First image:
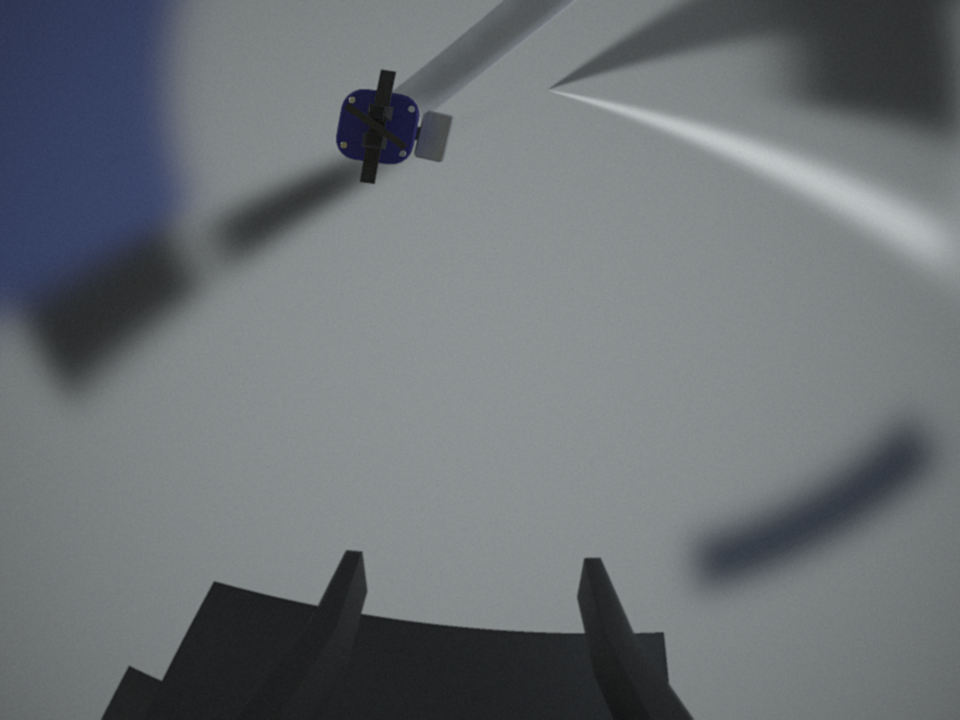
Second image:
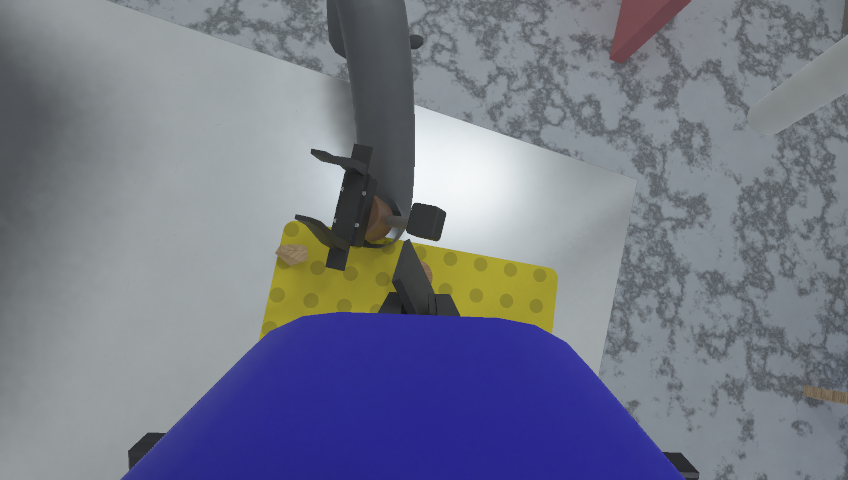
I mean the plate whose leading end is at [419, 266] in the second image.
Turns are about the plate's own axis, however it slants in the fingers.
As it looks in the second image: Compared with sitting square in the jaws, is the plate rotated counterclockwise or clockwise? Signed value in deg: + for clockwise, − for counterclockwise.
-26.8

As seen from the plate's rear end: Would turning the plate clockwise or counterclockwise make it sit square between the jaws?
Clockwise
